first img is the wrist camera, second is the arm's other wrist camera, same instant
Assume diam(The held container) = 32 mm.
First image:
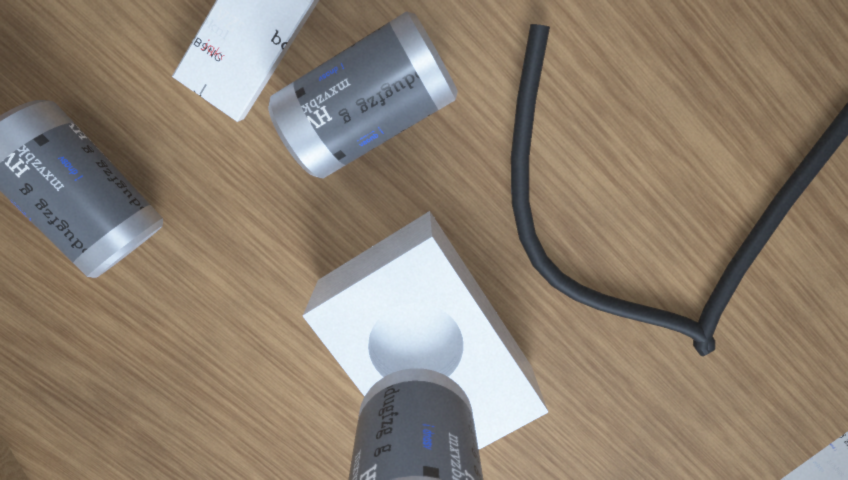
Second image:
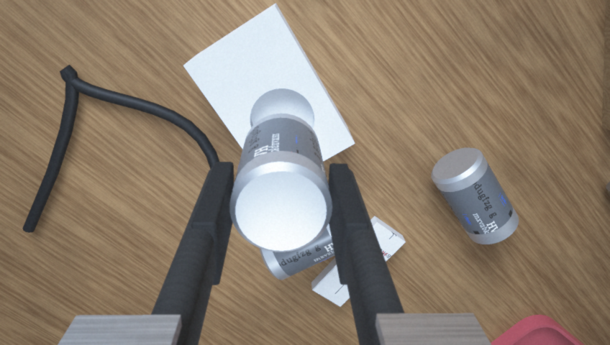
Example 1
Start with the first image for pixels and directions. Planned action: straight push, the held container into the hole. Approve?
Yes. It's lined up and straight, so slide it straight in.
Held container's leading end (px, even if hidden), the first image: (416, 414)
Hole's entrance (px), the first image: (415, 346)
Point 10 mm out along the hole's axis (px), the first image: (415, 361)
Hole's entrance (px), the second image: (282, 120)
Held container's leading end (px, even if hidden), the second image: (281, 148)
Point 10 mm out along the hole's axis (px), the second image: (282, 126)
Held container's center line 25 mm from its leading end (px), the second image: (281, 171)
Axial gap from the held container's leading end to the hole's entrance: 4.02 cm
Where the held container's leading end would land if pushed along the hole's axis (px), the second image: (282, 120)
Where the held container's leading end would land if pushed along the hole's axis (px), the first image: (416, 346)
